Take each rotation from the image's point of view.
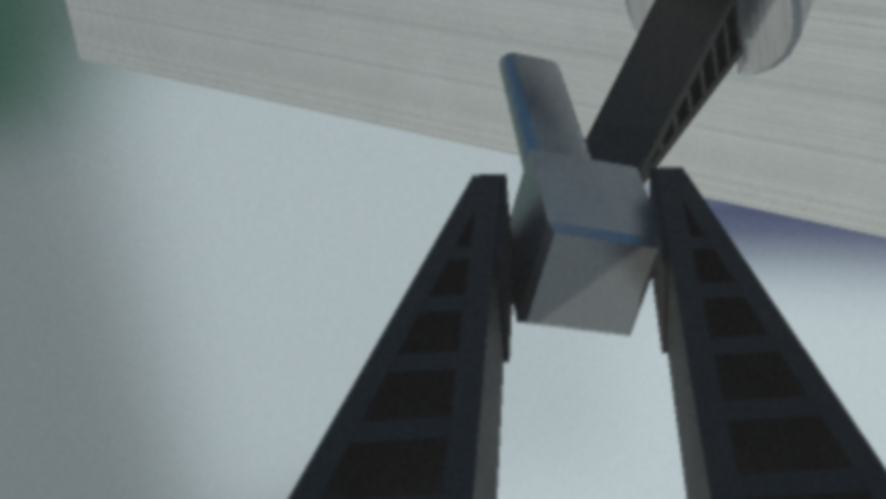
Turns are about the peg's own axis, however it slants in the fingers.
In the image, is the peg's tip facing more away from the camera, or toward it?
Away

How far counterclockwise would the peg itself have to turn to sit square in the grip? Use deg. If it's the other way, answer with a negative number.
18

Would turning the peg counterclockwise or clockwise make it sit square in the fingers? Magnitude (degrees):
18° counterclockwise
